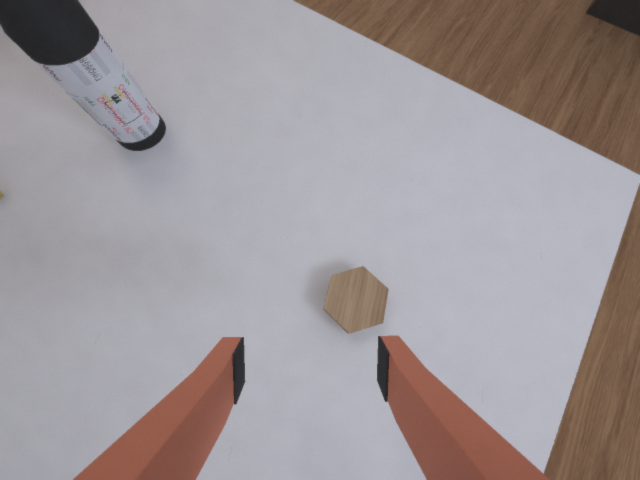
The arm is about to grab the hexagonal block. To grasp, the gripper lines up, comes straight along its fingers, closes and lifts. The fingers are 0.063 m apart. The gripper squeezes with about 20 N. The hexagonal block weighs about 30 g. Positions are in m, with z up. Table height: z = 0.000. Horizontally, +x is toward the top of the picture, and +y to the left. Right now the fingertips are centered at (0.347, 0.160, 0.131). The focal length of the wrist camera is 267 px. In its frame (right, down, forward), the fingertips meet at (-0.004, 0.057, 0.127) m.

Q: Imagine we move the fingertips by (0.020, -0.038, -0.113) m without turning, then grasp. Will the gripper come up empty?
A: Yes

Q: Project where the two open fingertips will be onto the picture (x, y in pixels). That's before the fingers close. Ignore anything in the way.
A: (319, 321) and (388, 320)

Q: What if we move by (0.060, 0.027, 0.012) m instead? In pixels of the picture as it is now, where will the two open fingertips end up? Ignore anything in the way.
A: (195, 231) and (322, 231)

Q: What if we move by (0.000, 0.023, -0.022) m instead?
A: (212, 355) and (327, 354)

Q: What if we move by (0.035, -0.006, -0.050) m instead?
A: (275, 296) and (366, 296)

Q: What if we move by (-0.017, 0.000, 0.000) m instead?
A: (241, 400) and (379, 398)

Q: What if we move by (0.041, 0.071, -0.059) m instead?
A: (170, 288) and (258, 288)

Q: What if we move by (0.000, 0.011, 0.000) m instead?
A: (220, 359) and (353, 358)

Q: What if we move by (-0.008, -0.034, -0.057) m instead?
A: (314, 362) and (407, 361)

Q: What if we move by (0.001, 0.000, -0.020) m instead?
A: (253, 353) and (368, 352)
